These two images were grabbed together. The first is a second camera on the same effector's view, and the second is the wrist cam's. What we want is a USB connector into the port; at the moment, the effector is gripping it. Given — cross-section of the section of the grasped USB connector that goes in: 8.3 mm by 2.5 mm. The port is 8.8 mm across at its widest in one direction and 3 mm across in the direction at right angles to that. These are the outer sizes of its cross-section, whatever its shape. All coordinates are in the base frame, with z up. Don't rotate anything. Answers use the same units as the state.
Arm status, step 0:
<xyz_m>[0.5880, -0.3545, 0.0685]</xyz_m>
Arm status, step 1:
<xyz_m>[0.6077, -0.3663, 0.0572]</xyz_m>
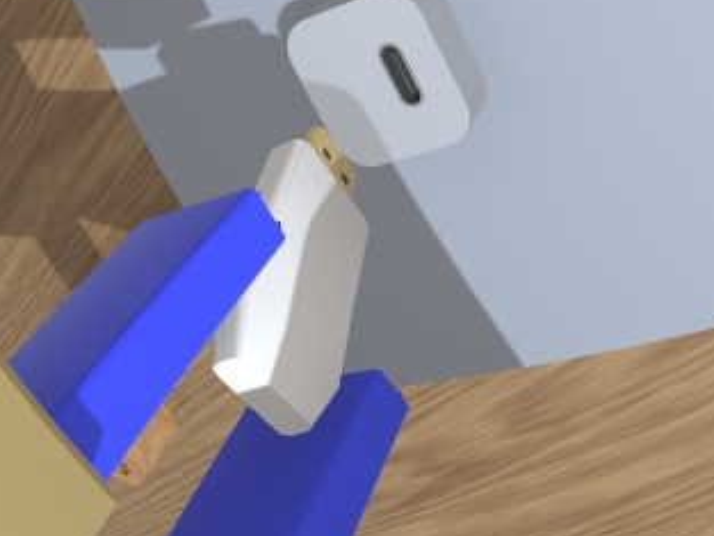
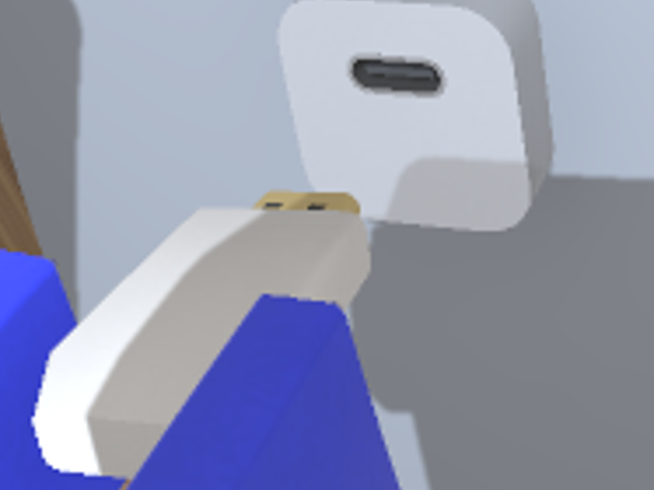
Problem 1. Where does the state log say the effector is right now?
[0.6077, -0.3663, 0.0572]
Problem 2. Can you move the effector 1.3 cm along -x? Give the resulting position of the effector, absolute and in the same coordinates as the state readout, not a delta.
[0.5947, -0.3663, 0.0572]
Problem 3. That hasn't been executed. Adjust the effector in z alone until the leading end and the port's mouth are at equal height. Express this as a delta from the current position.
[0.0000, 0.0000, -0.0199]
